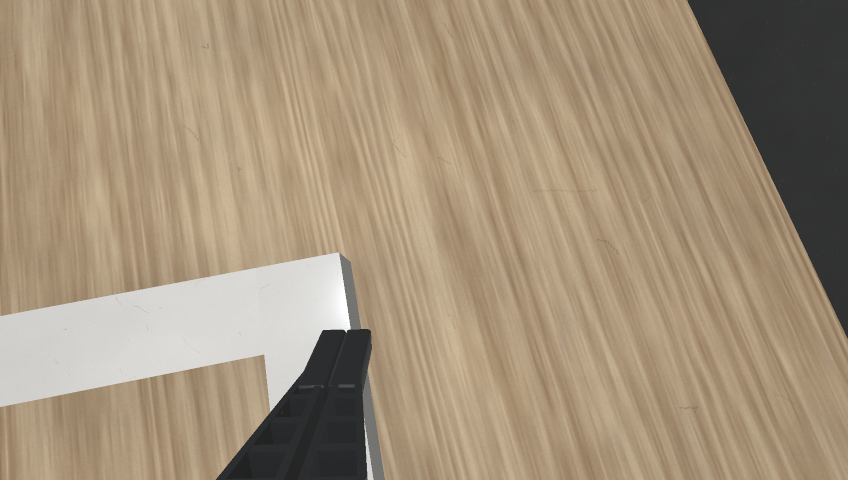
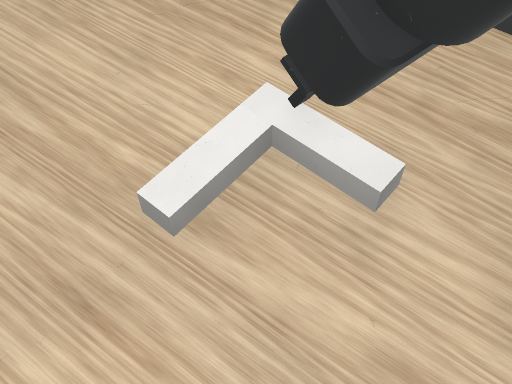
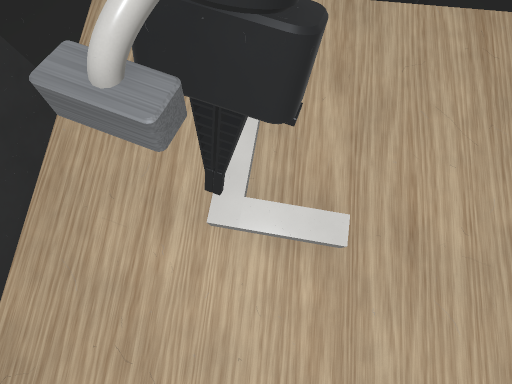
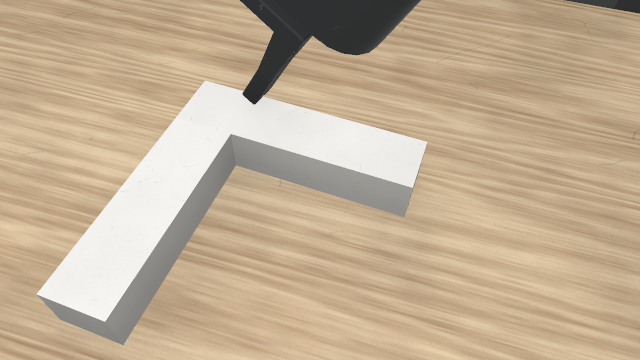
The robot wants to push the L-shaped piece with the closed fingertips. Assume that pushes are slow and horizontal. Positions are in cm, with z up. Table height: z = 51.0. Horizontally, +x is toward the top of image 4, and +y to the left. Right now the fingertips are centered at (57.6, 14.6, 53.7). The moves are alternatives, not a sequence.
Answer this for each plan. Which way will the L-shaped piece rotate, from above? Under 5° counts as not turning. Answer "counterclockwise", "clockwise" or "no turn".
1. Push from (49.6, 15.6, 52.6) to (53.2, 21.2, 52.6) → clockwise
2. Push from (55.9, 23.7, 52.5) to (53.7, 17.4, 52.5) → no turn
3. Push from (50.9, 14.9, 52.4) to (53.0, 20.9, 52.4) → clockwise
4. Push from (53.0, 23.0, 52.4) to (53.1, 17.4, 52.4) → no turn
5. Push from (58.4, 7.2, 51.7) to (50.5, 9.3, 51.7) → clockwise
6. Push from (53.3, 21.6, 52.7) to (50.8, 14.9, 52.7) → counterclockwise
